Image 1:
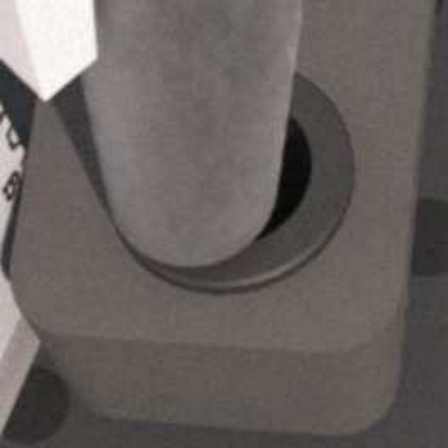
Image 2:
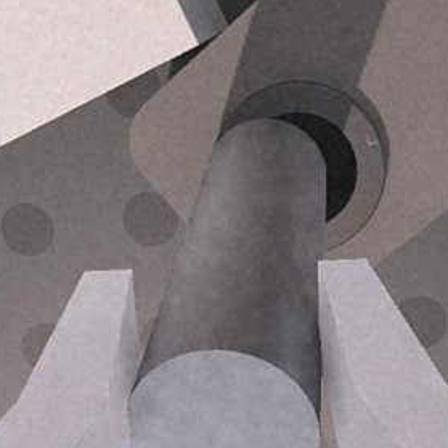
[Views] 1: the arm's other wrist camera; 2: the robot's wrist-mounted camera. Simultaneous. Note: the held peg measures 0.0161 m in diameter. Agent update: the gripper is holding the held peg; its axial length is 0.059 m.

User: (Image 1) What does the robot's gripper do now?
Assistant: Tilt the held peg's back end 5° to the left and 8° away from the viewer, pivoting on its tip. Move the held peg 3.6 mm to the right and 2.0 mm away from the viewer. Then guide it straight in.
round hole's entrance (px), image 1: (226, 169)
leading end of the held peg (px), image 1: (191, 183)
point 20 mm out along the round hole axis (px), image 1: (202, 58)
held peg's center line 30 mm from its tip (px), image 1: (186, 45)
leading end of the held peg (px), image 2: (265, 176)
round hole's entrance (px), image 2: (297, 172)
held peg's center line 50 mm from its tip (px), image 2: (231, 376)
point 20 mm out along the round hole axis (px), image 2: (291, 205)
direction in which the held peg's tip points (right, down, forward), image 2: [0.12, -0.45, 0.88]
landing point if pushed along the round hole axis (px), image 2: (267, 172)
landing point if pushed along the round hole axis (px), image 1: (195, 198)
